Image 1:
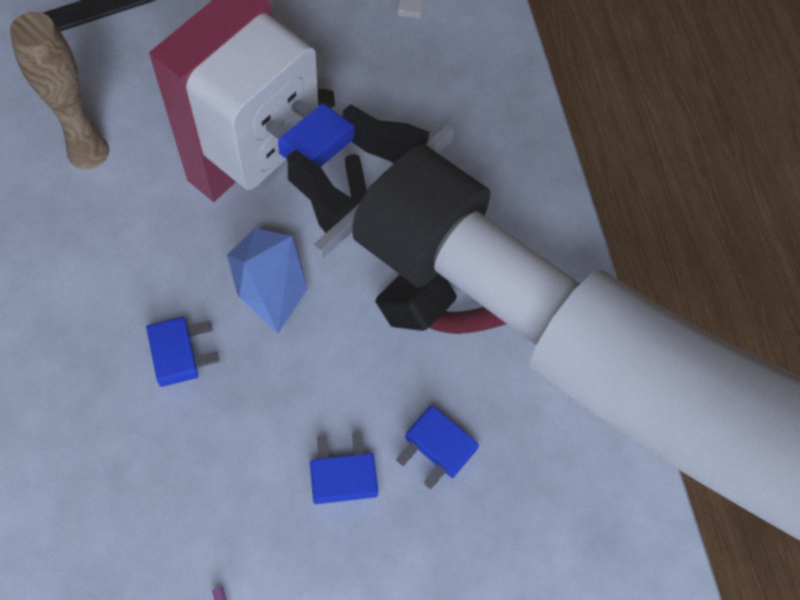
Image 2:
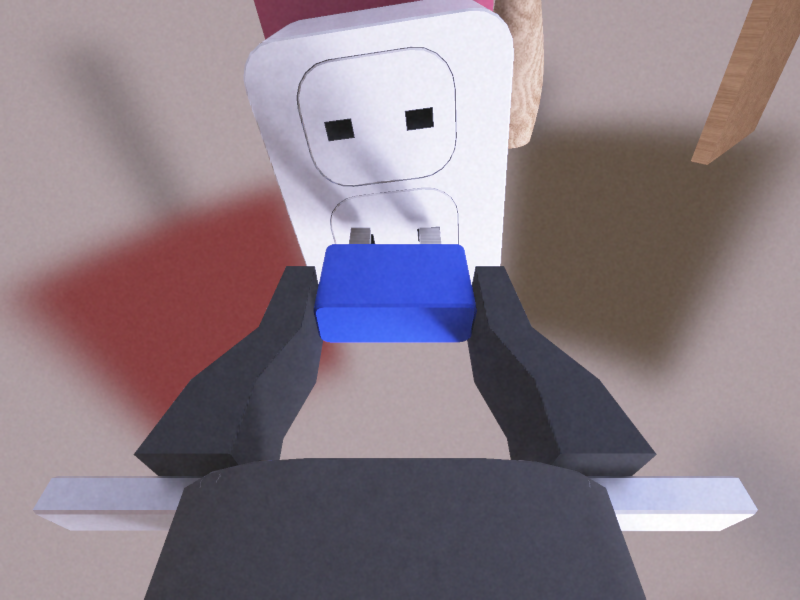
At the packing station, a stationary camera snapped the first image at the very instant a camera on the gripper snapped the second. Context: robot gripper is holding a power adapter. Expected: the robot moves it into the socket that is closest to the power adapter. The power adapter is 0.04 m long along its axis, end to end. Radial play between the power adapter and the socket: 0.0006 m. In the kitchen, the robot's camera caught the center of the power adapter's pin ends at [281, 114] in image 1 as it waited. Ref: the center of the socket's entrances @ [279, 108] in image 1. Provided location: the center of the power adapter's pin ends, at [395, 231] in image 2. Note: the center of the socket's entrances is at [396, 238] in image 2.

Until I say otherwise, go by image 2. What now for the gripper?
Swing the power adapter's tail end 4° toward the camera, pivoting on its leading end. Twist it 7° counterclockwise, as seen from its tail end. Shift the power adapter 3.6 mm away from the camera. Then push it straight in.

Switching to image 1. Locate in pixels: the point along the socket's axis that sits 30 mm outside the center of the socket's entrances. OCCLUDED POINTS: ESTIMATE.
[316, 138]

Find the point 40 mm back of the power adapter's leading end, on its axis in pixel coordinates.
[331, 150]

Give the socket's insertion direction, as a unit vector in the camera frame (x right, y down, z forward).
[-0.76, -0.62, 0.22]

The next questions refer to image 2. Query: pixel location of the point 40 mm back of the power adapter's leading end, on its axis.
[395, 325]

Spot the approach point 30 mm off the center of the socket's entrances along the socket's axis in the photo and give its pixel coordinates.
[396, 297]

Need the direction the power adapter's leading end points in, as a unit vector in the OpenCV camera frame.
[0.00, -0.71, 0.70]

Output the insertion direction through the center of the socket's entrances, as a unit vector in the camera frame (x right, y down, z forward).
[0.00, -0.67, 0.75]

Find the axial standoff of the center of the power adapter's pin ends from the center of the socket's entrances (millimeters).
1.9 mm

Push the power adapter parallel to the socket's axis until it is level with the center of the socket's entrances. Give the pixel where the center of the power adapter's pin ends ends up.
[395, 228]

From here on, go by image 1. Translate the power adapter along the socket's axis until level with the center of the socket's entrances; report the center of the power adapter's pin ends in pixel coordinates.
[279, 112]

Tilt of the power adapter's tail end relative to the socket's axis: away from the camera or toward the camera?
Toward
